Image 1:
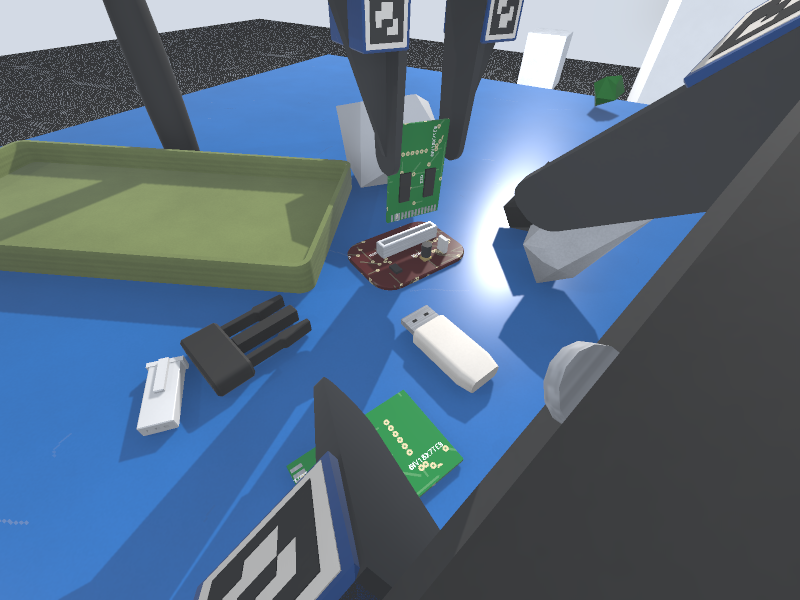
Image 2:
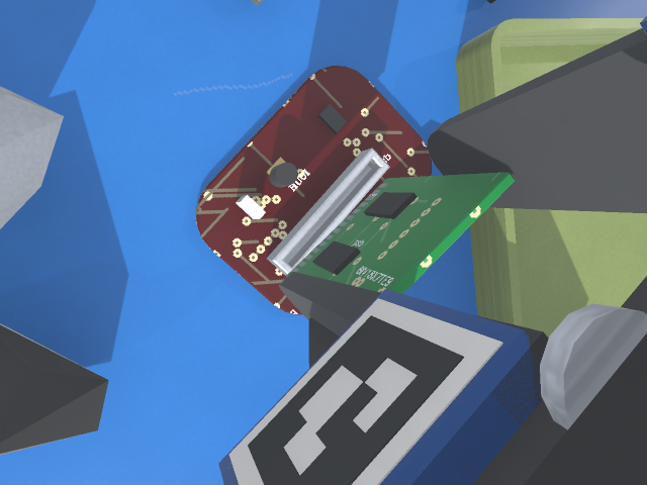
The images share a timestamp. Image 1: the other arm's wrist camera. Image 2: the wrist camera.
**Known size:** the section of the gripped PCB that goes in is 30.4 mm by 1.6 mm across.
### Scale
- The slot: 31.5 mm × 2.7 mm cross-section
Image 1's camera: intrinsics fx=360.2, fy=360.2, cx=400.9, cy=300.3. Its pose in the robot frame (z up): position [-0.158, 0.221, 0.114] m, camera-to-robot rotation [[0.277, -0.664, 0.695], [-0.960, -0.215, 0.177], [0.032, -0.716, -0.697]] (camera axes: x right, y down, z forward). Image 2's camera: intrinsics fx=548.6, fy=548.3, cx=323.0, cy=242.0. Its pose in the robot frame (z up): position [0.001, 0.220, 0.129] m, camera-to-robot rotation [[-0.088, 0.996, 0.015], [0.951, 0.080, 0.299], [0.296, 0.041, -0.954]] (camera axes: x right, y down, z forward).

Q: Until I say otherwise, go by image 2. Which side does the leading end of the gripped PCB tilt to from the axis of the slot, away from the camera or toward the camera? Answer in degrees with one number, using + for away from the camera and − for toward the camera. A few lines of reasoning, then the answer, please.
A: Leading end at (339, 228)
30 mm back along its center line: (396, 241)
If it were straight, that would be at (399, 231)
The difference has a component of 3.5 px toward the camera
At about 5.67 px/mm, that's 3.5 / 5.67 = 0.6 mm
Its back end leans asin(0.6 / 30) = 1° that way, so its leading end points away from the camera
Answer: +1
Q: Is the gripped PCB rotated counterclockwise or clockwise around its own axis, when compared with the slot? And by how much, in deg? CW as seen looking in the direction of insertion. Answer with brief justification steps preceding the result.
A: Across its leading end, its midline runs from (288, 278) to (389, 181)
Matched to the slot, that would run from (291, 281) to (385, 177)
So it's rolled about 4° clockwise
Answer: Clockwise, 4°
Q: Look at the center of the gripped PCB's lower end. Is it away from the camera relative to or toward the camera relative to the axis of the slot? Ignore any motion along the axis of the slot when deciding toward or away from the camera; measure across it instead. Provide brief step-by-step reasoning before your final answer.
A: Image 2: leading end at (339, 228), slot at (333, 212)
Image 1: leading end at (412, 216), slot at (407, 233)
Let g be the gap along the axis, d the offset away from image 2's camera, and s the offset downward in image 2
s ≈ 3.7 mm
In image 2 it looks 1.2 mm out along the axis: 0.31 g + 0.95 d - 0.04 s = 1.2
In image 1 it looks 8.6 mm out along the axis: 0.83 g + 0.08 d + 0.55 s = 8.6
Solving: g = 8.0 mm, d = -1.2 mm
Answer: Toward
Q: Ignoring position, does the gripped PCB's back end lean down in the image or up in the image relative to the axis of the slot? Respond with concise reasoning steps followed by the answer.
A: Leading end at (339, 228)
30 mm back along its center line: (396, 241)
If it were straight, that would be at (399, 231)
The difference has a component of 9.6 px down in the image
At about 6.19 px/mm, that's 9.6 / 6.19 = 1.6 mm
Its back end leans asin(1.6 / 30) = 3° that way, so its leading end points up in the image
Answer: Down
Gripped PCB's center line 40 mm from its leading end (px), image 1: (420, 133)
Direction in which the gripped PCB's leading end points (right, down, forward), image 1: [-0.06, 0.75, 0.66]
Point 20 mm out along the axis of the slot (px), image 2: (365, 210)
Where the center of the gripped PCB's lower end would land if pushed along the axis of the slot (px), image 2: (328, 228)
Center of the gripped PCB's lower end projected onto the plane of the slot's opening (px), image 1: (411, 229)
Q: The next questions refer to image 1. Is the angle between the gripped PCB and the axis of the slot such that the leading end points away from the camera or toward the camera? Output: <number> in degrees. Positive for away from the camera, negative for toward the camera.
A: -3
